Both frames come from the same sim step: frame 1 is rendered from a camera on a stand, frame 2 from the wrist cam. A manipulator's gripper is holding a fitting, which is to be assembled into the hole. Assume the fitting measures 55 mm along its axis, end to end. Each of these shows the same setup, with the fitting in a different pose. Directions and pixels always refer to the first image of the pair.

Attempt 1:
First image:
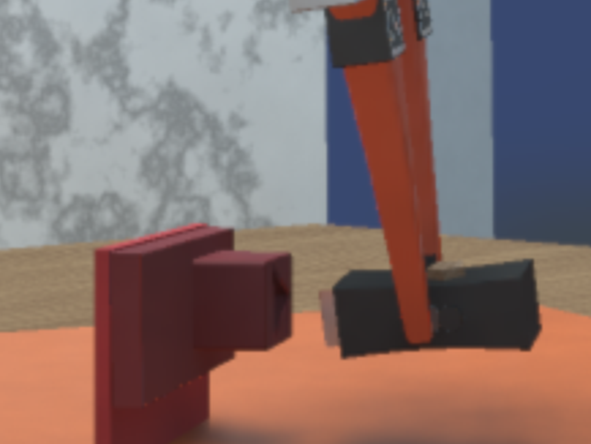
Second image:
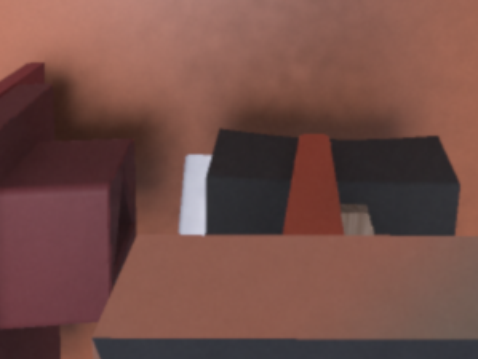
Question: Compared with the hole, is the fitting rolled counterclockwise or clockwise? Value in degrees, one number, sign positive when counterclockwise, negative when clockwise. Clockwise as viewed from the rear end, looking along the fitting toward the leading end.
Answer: 8

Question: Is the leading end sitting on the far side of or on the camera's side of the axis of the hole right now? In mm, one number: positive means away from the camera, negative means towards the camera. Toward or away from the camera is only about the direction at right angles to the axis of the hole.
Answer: 4.2
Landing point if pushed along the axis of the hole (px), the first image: (283, 313)
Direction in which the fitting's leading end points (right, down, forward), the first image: [-0.95, 0.10, 0.29]

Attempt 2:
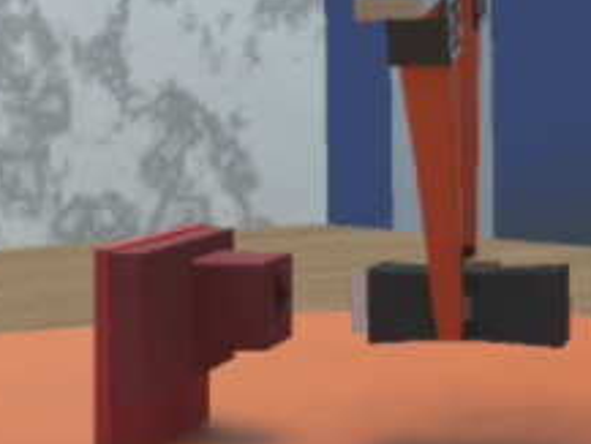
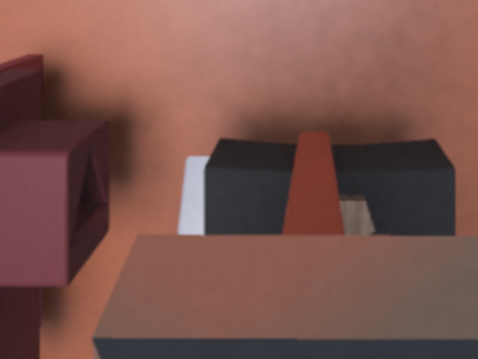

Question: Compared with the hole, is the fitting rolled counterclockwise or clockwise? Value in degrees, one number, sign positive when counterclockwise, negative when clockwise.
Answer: 0

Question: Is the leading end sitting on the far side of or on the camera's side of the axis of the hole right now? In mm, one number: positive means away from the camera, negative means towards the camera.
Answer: -0.2
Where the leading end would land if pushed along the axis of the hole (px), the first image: (279, 299)
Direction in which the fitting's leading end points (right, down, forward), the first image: [-0.97, 0.03, 0.26]

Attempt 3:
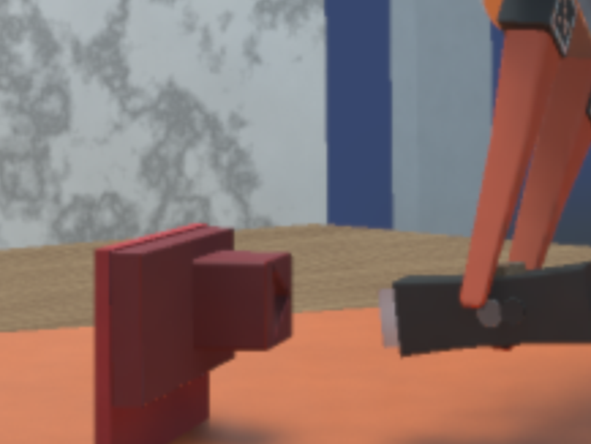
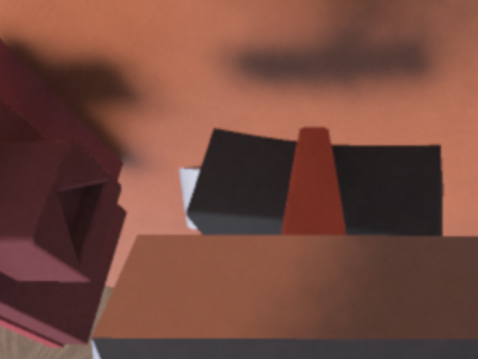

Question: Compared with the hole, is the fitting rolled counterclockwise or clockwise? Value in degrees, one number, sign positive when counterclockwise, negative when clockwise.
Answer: -1

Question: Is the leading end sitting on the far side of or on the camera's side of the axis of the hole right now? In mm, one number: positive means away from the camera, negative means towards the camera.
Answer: 3.8
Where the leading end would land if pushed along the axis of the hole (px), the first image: (283, 314)
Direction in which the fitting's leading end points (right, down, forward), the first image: [-0.95, 0.12, 0.29]
